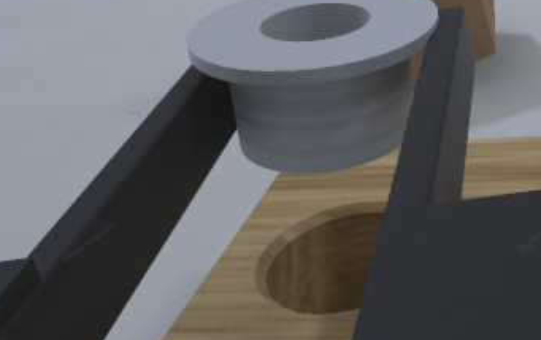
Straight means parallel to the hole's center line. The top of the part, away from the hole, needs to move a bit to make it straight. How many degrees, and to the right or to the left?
4° to the left
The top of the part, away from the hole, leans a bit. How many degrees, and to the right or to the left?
4° to the right
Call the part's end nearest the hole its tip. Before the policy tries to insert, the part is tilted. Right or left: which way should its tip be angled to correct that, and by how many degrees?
Right, 4 degrees
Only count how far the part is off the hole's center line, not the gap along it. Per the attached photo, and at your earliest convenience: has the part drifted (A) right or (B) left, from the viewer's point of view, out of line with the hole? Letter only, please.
A
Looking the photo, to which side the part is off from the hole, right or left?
Right
